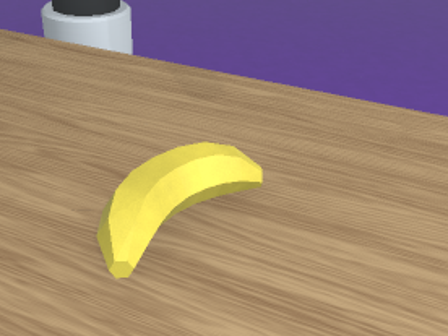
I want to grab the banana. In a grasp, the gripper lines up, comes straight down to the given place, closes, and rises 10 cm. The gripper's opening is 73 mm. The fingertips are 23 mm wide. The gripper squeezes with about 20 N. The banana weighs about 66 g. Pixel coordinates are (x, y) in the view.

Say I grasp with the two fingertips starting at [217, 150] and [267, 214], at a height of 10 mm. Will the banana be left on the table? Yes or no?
No
